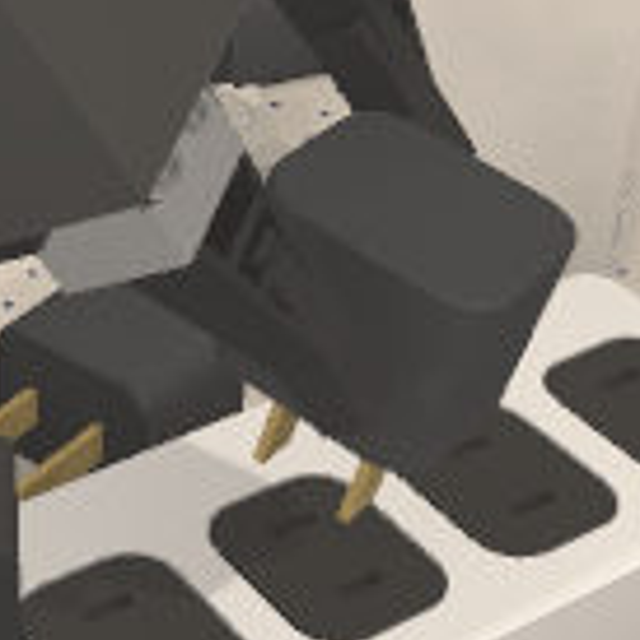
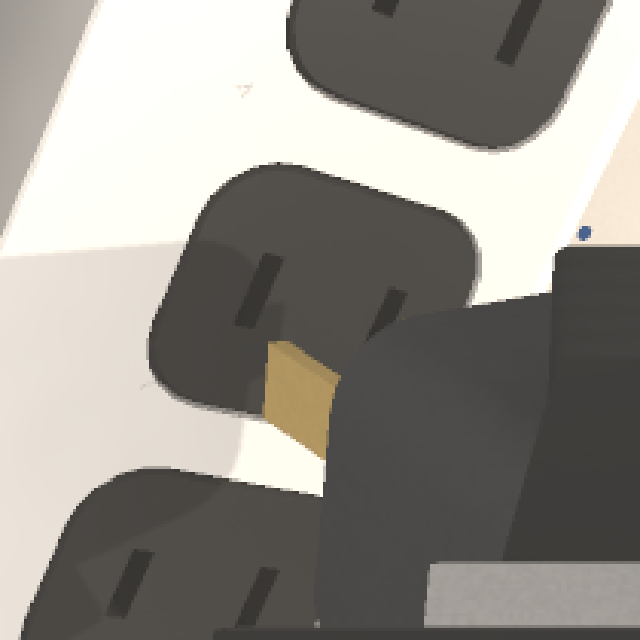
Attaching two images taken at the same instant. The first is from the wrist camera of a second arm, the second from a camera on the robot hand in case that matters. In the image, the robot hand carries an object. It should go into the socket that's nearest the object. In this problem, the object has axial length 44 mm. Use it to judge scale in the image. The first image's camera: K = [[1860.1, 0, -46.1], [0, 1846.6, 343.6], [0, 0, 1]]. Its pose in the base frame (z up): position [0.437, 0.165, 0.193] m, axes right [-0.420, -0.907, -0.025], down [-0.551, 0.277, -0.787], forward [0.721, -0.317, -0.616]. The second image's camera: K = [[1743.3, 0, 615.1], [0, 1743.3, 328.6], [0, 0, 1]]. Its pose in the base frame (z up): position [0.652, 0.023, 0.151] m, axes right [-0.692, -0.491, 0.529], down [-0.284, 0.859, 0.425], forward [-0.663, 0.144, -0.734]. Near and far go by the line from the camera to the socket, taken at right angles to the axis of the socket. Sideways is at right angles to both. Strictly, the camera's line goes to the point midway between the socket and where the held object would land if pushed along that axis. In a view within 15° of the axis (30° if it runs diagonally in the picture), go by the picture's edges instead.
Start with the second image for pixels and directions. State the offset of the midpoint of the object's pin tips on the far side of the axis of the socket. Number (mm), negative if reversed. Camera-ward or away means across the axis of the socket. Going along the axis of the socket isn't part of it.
-2.4

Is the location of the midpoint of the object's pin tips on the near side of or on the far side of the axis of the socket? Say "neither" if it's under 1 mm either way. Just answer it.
near side

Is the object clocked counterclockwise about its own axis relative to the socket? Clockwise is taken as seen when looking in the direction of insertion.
yes

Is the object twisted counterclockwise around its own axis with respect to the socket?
yes

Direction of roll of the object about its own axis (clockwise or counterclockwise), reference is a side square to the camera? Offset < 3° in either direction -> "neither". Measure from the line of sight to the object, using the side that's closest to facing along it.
counterclockwise

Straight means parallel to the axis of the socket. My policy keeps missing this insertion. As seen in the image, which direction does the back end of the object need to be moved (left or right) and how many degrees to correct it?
Left, 10 degrees

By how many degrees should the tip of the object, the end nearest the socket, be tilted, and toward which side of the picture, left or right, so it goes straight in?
10° to the right

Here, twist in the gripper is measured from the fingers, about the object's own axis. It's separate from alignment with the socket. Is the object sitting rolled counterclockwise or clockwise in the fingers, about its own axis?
clockwise
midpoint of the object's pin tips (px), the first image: (312, 480)
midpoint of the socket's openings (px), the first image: (325, 554)
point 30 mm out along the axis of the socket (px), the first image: (351, 369)
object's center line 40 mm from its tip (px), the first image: (412, 231)
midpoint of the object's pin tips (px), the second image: (339, 364)
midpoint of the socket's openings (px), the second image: (322, 308)
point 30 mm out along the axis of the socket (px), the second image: (489, 479)
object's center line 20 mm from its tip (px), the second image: (496, 464)
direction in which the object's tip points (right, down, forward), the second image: [-0.67, -0.35, 0.65]
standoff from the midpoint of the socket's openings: 10.6 mm
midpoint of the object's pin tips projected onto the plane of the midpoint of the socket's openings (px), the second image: (287, 308)
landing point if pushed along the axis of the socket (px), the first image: (304, 541)
